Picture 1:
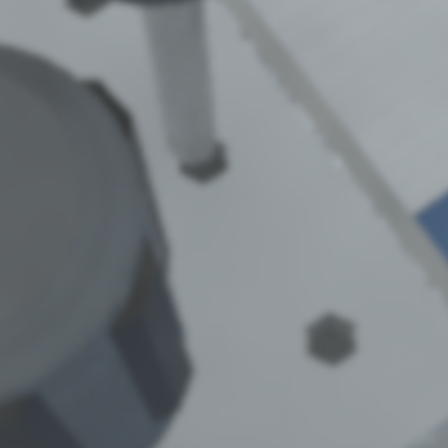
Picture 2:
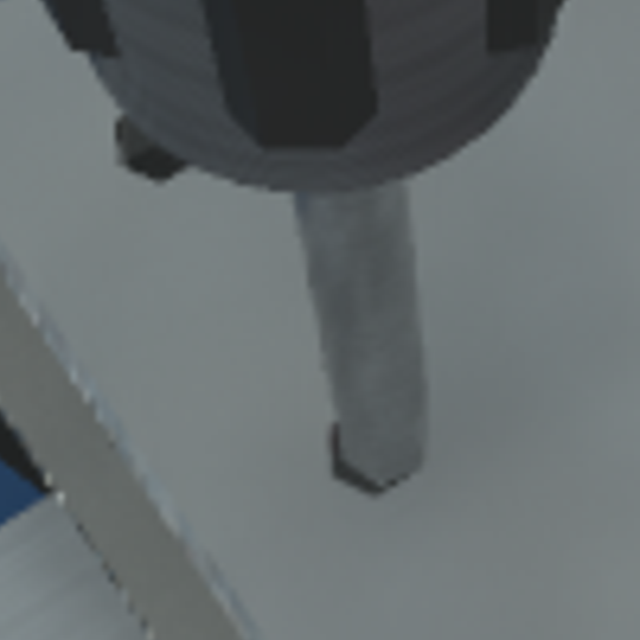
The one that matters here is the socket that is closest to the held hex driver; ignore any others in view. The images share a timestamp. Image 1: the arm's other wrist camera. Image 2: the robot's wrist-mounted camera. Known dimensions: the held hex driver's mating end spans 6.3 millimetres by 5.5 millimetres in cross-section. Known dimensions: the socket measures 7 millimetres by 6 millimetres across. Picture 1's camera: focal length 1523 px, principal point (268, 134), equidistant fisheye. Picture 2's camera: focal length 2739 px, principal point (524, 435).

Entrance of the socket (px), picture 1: (203, 159)
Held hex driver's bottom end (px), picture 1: (192, 143)
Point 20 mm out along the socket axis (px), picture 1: (191, 96)
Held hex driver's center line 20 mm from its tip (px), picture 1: (184, 83)
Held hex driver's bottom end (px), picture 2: (386, 444)
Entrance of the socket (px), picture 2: (372, 449)
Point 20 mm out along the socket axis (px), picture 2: (362, 356)
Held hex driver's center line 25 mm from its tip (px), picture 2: (366, 305)
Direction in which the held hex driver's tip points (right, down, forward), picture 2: [0.00, 0.33, 0.94]
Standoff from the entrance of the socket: 3.6 mm
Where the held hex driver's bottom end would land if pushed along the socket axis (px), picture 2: (388, 459)
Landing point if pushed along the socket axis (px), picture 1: (194, 153)

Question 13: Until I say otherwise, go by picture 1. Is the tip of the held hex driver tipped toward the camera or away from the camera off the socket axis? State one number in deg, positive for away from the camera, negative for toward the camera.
+2

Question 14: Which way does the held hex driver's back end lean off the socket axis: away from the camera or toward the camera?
Toward

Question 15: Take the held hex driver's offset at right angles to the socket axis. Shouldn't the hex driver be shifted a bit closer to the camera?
Yes

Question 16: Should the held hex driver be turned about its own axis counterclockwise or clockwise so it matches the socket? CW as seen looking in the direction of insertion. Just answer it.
Counterclockwise
